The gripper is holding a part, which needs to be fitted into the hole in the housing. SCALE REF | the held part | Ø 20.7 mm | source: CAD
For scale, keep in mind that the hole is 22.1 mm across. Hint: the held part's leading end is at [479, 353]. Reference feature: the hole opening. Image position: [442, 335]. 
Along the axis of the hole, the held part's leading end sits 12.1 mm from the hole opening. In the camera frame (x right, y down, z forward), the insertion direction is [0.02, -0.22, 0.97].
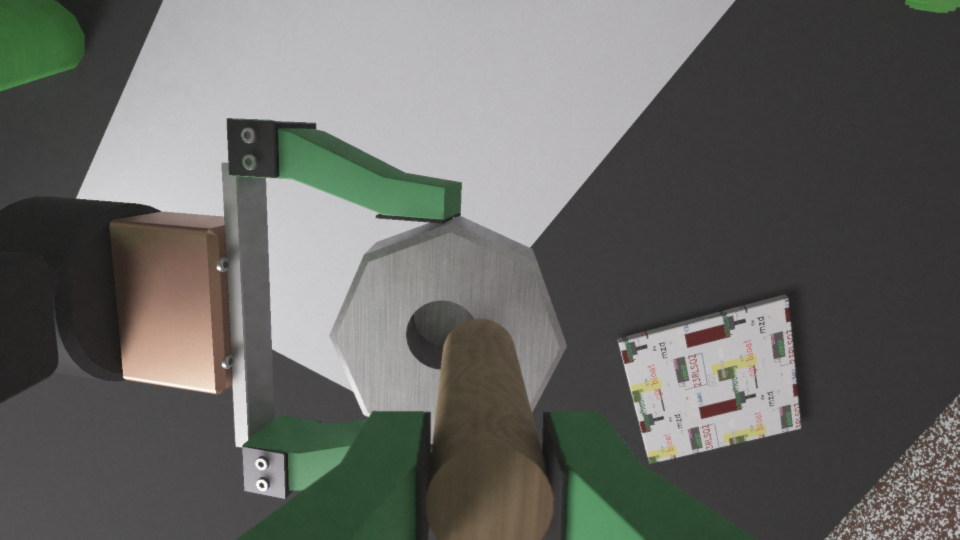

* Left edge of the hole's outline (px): [406, 331]
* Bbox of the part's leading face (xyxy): [442, 318, 515, 388]
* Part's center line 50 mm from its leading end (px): [484, 431]
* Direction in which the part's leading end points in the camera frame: [-0.01, -0.18, 0.98]
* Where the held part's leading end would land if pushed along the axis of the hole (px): [479, 339]

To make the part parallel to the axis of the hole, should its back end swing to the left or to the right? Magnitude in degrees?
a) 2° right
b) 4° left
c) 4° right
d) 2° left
d

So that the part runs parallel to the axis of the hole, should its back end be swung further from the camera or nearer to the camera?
Further
